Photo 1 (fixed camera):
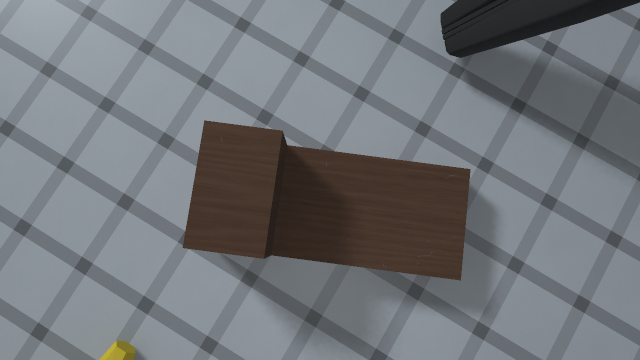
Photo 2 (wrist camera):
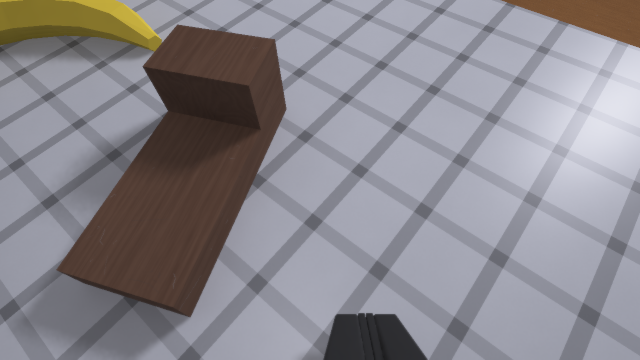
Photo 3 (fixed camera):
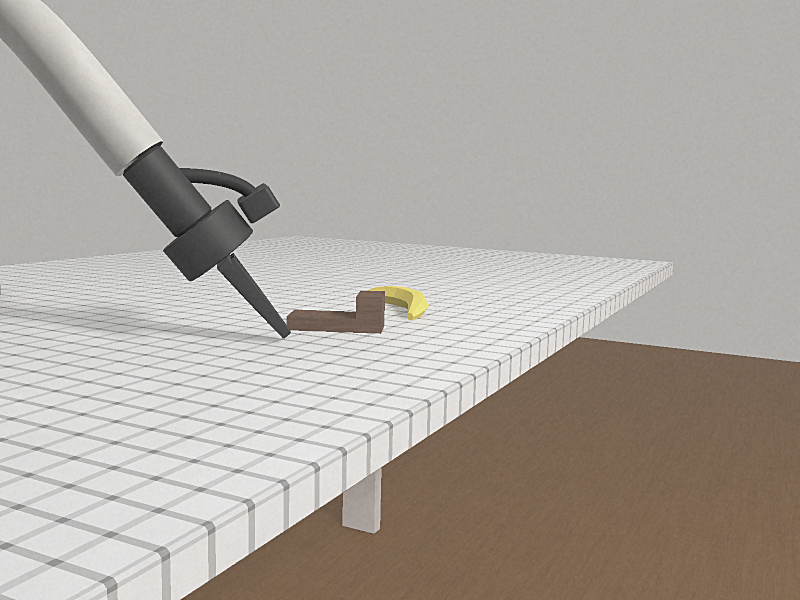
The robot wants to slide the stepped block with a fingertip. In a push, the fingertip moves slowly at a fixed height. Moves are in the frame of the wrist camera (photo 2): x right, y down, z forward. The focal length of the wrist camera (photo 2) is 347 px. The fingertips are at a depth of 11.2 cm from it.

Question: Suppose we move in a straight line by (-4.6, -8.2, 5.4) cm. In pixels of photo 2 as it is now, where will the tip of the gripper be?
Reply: (253, 108)

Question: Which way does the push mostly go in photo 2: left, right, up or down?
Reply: up

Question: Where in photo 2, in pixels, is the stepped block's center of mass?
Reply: (201, 144)

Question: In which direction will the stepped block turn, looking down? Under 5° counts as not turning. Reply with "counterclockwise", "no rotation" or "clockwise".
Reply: counterclockwise
